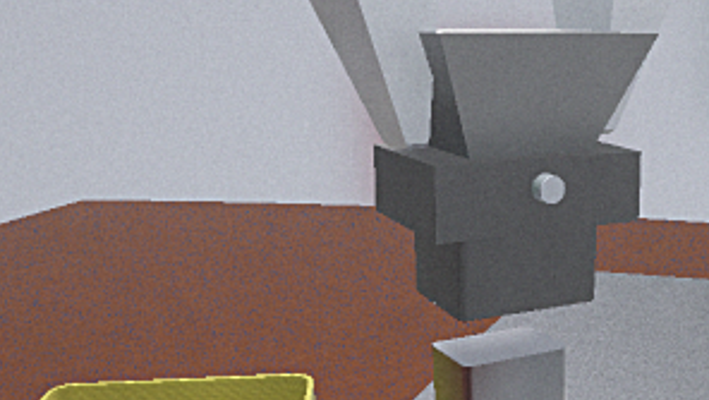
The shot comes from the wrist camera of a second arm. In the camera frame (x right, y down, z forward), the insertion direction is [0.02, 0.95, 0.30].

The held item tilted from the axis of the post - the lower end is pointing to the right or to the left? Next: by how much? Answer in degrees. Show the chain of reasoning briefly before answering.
Lower end at (503, 295)
50 mm back along its center line: (504, 51)
If it were straight, that would be at (500, 51)
The difference has a component of 3.9 px to the right
At about 5.11 px/mm, that's 3.9 / 5.11 = 0.8 mm
Its top leans asin(0.8 / 50) = 1° that way, so its lower end points to the left
Answer: Left, 1 degree
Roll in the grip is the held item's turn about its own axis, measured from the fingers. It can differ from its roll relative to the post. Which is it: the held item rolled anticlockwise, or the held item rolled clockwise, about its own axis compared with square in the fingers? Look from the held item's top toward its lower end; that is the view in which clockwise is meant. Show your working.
Across its lower end, its midline runs from (435, 305) to (567, 285)
Square in the fingers, that would run from (439, 308) to (563, 283)
So it's rolled about 7° clockwise
Answer: Clockwise
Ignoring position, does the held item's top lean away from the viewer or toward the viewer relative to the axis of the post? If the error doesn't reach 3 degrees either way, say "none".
none
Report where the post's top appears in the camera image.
(499, 345)
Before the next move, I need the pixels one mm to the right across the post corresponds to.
4.8
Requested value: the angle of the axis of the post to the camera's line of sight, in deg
71 degrees
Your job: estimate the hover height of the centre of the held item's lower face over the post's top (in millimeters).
10.3 mm
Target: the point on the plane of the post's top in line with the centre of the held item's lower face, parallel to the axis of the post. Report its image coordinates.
(504, 342)
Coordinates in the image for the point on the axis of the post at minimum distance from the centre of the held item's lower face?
(498, 298)
